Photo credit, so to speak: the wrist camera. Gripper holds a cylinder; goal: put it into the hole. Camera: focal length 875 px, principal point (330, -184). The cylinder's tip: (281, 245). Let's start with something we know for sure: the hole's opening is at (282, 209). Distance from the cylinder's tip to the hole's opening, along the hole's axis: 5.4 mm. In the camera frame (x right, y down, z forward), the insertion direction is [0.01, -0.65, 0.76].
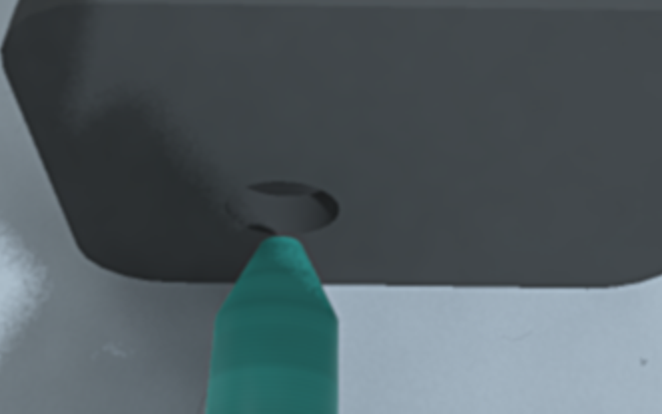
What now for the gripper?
It's lined up and straight, so push it straight in.

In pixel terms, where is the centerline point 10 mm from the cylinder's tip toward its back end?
(277, 318)

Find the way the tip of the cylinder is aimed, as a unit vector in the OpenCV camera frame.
[0.01, -0.65, 0.76]

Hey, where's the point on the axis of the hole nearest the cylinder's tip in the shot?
(280, 245)

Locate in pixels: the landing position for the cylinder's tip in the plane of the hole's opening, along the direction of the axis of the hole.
(283, 209)

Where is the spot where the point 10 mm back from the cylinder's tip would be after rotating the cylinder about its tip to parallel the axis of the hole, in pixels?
(277, 318)

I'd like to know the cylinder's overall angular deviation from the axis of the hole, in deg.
0
